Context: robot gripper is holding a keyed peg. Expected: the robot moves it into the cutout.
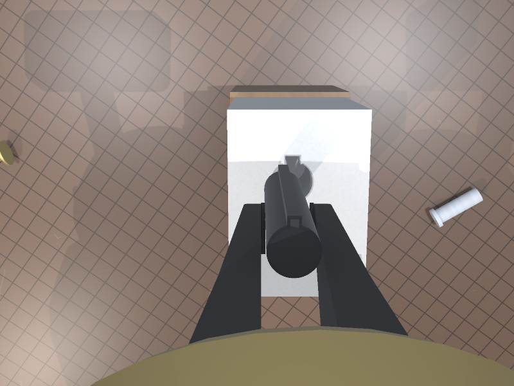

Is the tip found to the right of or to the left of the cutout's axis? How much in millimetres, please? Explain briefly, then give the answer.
Tip at (282, 188), cutout at (292, 181)
Gap along the axis ≈ 7.1 mm
Pushed straight in, it lands at (281, 183)
Its miss has a component of 10.5 px left
Scale that way ≈ 3.26 px/mm
Offset = 10.5 / 3.26 = 3.2 mm
Answer: Left, 3.2 mm

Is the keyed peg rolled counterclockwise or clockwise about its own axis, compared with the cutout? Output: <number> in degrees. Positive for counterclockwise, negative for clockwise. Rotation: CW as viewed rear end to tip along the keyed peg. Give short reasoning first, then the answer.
Across its tip, its midline runs from (266, 188) to (299, 188)
Matched to the cutout, that would run from (266, 188) to (299, 188)
So it's rolled about 0°
Answer: 0

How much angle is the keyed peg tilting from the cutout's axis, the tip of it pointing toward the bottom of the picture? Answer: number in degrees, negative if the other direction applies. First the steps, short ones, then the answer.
Tip at (282, 188)
50 mm back along its center line: (291, 235)
If it were straight, that would be at (291, 238)
The difference has a component of 2.4 px toward the top of the picture
At about 4.49 px/mm, that's 2.4 / 4.49 = 0.5 mm
Its rear end leans asin(0.5 / 50) = 1° that way, so its tip points toward the bottom of the picture
Answer: 1

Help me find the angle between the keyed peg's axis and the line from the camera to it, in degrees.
12 degrees

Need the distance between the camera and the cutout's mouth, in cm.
18.5 cm

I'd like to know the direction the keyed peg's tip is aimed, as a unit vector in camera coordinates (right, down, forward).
[0.00, -0.20, 0.98]
